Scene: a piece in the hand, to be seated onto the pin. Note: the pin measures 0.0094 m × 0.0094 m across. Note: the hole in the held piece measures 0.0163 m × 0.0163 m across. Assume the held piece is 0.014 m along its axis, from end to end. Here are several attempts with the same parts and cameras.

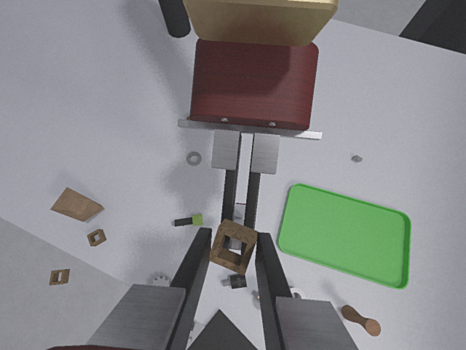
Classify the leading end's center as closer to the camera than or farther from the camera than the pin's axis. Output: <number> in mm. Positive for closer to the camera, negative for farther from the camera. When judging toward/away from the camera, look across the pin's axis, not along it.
9
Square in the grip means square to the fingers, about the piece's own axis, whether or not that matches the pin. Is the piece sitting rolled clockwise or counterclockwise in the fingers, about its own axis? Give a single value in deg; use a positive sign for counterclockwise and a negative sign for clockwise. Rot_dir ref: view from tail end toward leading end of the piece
-14
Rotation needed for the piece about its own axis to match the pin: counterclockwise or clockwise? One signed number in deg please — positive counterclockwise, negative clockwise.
12
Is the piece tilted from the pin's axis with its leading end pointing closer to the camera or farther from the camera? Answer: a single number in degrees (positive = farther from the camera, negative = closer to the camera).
0
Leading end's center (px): (235, 241)
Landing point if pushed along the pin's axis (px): (237, 233)
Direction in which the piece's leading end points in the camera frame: [0.21, -0.09, 0.97]

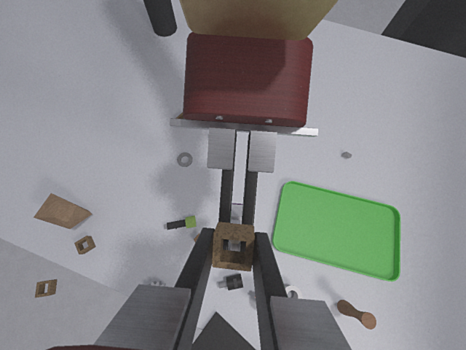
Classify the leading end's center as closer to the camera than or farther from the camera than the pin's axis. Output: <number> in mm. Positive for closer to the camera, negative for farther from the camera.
9
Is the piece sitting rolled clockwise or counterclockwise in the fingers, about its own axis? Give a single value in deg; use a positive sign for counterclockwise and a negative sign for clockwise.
0
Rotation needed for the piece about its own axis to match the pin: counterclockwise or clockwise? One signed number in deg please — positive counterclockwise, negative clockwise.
0
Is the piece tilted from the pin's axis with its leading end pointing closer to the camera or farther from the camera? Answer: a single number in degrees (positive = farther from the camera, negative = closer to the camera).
-4
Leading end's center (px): (234, 240)
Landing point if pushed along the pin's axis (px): (234, 235)
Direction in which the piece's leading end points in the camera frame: [0.09, -0.19, 0.98]

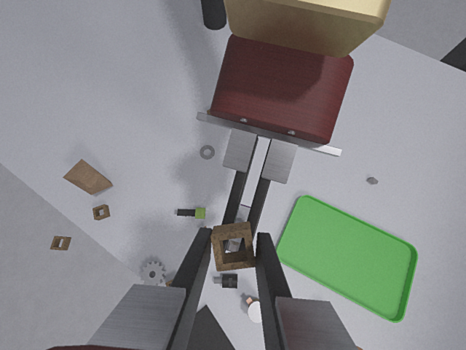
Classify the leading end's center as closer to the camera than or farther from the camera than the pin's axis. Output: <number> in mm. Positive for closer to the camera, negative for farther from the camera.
10
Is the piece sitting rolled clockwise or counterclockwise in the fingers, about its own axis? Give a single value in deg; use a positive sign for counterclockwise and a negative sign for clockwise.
12
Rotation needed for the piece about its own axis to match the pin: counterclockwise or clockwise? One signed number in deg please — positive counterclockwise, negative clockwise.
-23
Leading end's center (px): (233, 240)
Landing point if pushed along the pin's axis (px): (235, 235)
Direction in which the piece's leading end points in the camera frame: [0.02, -0.14, 0.99]

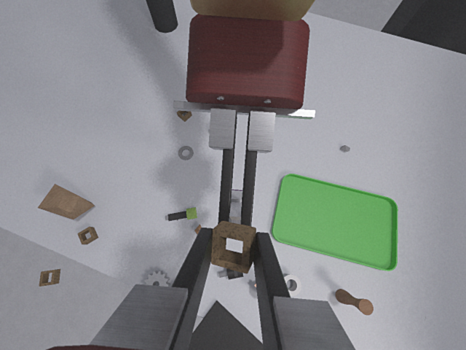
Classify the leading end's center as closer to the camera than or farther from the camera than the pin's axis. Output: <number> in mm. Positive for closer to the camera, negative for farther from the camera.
-7
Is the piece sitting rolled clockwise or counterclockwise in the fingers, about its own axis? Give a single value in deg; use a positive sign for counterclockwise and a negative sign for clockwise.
0
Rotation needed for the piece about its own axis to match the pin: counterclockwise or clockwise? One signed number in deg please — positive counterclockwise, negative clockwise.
0
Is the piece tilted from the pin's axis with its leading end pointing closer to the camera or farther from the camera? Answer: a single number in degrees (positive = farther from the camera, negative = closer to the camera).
-2
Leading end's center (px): (237, 241)
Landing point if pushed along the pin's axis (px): (237, 231)
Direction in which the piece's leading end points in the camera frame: [0.34, -0.13, 0.93]

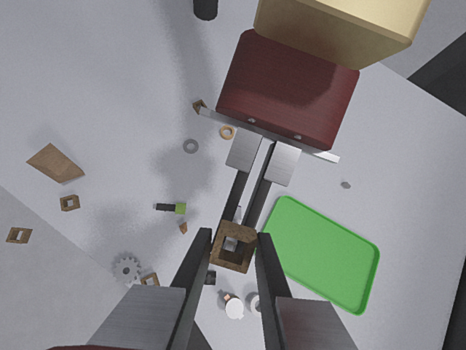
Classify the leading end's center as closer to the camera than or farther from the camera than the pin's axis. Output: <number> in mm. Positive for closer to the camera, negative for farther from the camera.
10
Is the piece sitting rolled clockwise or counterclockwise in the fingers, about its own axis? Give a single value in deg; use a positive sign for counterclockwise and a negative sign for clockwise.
-13
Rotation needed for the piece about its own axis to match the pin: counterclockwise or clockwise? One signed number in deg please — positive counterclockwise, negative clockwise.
-3
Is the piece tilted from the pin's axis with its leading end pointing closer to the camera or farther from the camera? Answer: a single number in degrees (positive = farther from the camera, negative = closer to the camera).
-1
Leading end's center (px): (233, 240)
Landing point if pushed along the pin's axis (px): (234, 235)
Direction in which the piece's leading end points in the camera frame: [0.04, -0.14, 0.99]

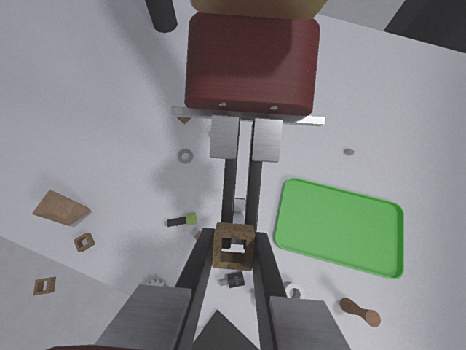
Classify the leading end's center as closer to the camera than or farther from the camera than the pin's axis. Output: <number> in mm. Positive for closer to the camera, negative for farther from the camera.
1
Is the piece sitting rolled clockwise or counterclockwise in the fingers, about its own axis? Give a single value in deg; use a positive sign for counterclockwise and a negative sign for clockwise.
0
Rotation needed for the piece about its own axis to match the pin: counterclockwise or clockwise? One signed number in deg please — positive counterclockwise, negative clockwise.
0
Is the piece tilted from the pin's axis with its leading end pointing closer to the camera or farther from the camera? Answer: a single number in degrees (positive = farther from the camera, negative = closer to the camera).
0
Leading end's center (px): (233, 241)
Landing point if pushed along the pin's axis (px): (234, 238)
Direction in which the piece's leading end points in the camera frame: [0.03, -0.12, 0.99]

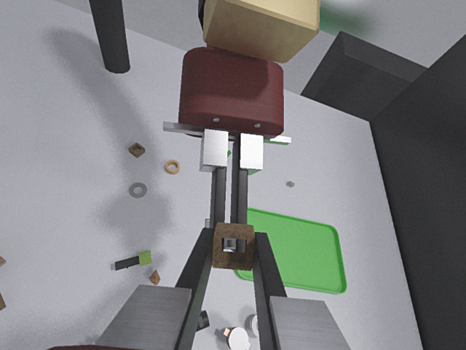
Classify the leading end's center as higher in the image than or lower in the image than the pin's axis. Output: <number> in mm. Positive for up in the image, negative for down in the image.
4
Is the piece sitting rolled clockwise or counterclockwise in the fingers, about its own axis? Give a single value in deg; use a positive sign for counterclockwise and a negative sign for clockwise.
0
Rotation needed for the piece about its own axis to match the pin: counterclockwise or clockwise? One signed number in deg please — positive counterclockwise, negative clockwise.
0
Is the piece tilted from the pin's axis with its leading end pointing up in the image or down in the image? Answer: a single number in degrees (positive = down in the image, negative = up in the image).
-12
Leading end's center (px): (233, 241)
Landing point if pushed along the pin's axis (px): (230, 238)
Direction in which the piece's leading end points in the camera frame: [0.03, -0.12, 0.99]
